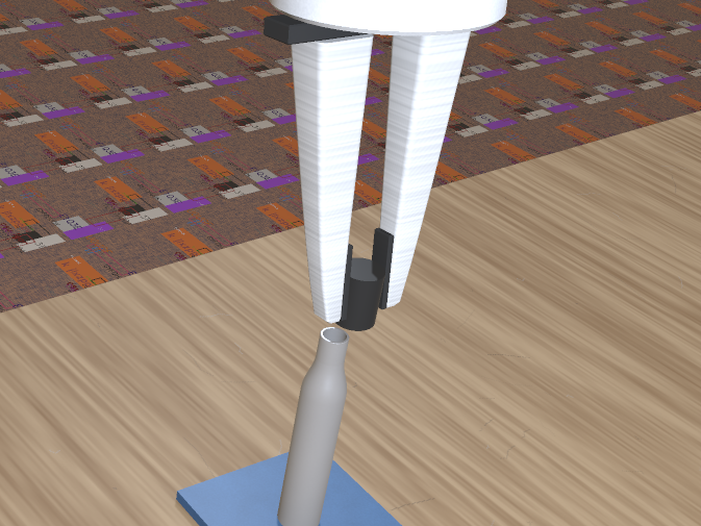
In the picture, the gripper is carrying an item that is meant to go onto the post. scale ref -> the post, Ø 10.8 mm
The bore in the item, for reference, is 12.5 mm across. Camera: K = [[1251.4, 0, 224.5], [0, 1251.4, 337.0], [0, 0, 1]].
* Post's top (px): (334, 335)
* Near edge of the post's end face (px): (333, 343)
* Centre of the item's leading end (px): (353, 319)

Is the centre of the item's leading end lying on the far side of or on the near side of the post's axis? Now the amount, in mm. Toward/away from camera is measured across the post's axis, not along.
Far side, 6 mm

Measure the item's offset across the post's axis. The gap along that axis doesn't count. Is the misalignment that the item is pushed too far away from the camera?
Yes
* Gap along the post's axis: 5 mm
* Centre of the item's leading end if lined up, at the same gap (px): (336, 324)
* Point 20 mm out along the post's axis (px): (344, 288)
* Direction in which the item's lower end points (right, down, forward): [-0.11, 0.82, 0.56]
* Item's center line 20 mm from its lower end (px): (362, 272)
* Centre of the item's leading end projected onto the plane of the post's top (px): (350, 329)
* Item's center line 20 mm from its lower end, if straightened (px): (362, 272)

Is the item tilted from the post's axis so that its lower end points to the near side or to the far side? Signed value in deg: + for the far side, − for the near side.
0
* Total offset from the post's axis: 8 mm
